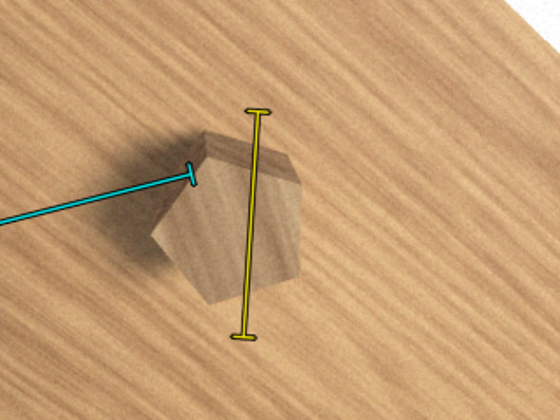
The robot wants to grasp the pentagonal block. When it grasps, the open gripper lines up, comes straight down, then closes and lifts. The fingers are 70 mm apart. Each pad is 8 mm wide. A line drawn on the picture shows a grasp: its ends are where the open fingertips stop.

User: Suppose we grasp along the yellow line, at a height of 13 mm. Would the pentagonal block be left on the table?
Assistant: No
